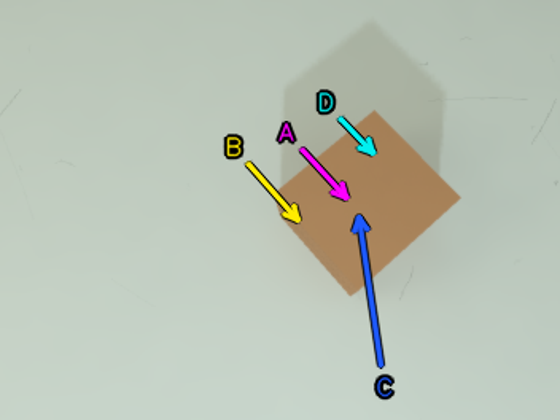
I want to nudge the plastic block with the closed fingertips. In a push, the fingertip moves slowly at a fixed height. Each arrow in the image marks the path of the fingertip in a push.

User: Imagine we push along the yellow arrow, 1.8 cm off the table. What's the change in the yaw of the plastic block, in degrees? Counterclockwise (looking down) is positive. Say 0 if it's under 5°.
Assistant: 19
